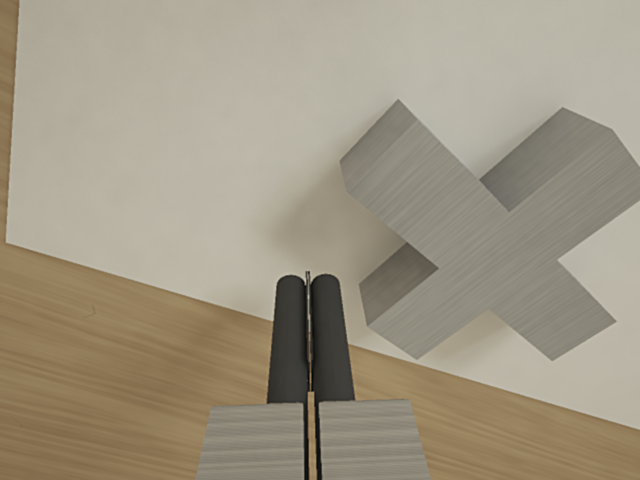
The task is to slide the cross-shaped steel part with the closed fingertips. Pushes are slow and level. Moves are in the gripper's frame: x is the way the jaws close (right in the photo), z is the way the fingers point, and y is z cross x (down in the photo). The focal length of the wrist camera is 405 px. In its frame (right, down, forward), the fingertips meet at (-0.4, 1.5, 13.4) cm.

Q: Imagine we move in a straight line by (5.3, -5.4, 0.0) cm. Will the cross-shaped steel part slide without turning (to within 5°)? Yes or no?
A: No

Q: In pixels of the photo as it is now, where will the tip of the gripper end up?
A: (504, 120)
